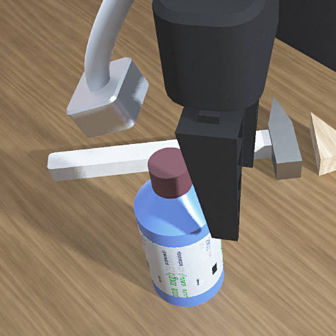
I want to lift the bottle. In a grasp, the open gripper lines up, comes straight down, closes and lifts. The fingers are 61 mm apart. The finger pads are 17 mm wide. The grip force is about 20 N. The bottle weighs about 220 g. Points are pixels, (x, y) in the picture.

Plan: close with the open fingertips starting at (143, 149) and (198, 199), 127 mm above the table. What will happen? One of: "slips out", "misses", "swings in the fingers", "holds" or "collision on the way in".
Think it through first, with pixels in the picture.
Way in: clear.
The fingers overlap it by 12 mm from their tips.
Width at the pads: 27 mm
Once gripped, the pads press on it head-on.
Weight: about 220 g
Center of mass: (181, 234), 0 mm horizontally from the middle of where it's gripped
The pads can hold that.
Answer: holds
